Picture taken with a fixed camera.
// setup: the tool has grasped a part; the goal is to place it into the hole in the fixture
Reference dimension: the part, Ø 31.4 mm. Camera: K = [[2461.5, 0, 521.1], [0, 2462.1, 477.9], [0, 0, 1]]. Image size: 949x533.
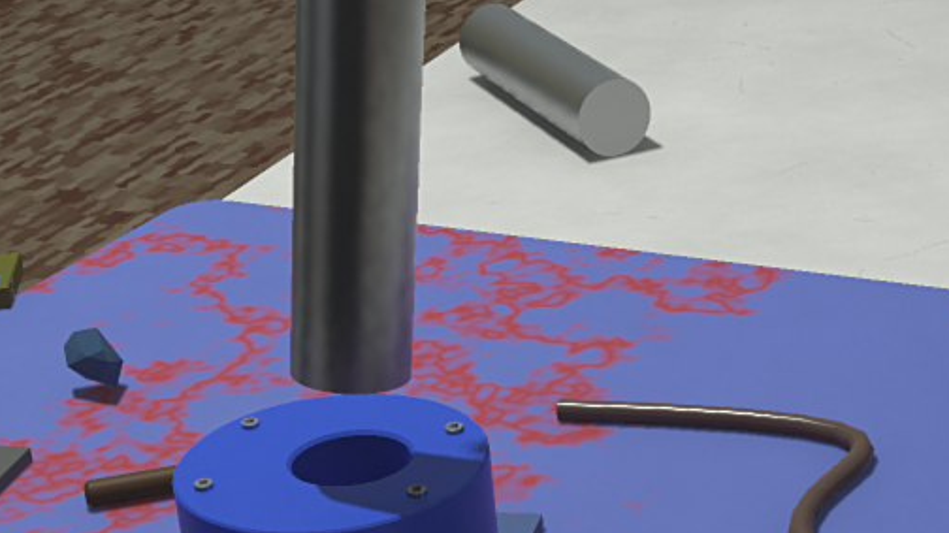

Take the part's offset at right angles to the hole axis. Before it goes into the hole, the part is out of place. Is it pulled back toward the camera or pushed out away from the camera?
Pulled back
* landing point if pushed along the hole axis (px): (362, 466)
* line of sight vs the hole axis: 65°
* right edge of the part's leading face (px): (411, 374)
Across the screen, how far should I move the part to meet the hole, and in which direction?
2.8 mm to the left
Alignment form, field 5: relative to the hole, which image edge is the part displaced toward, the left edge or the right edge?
Right edge
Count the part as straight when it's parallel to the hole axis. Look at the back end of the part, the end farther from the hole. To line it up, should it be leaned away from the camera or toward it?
Toward it
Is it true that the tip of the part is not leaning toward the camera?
No
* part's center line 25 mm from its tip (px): (353, 280)
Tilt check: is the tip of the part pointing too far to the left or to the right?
left
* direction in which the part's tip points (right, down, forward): [-0.05, 0.93, 0.38]
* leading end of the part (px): (350, 373)
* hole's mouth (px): (350, 457)
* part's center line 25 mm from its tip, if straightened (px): (339, 283)
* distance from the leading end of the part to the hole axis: 7.4 mm
